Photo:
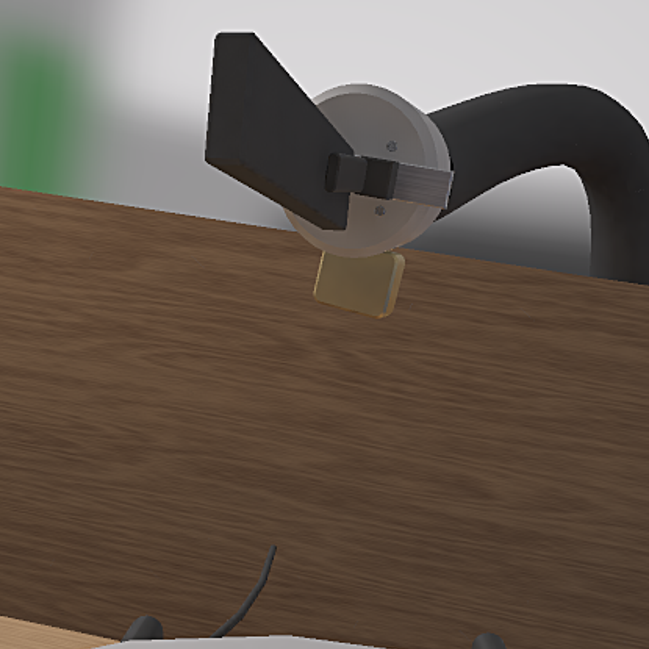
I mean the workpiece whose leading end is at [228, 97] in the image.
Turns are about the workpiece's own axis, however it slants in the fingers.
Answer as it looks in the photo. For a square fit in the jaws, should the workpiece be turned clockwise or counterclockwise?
clockwise
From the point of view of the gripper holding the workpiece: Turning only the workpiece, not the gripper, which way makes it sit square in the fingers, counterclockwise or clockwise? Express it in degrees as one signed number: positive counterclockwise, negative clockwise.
7
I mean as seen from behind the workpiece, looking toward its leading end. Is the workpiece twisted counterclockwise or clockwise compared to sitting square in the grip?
clockwise
